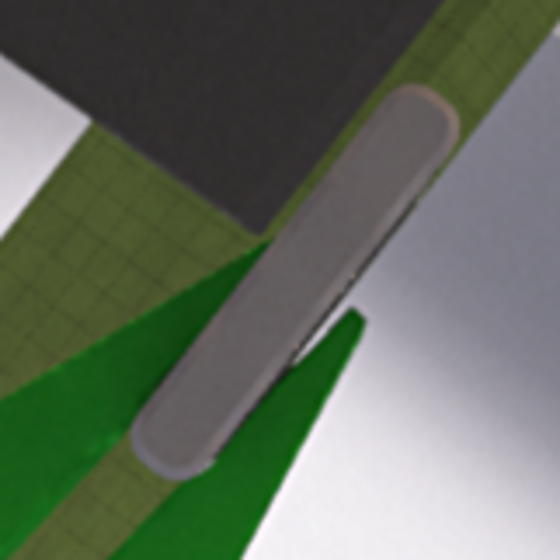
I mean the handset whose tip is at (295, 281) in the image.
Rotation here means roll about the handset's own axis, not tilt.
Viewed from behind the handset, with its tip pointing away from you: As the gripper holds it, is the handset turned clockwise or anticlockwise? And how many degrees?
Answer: Clockwise, 5°
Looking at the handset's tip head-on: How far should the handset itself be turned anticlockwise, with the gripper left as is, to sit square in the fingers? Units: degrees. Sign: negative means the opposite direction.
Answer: -5
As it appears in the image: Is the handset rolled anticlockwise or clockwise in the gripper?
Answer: Anticlockwise
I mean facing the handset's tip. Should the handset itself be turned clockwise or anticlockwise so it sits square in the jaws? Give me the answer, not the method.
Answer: Clockwise
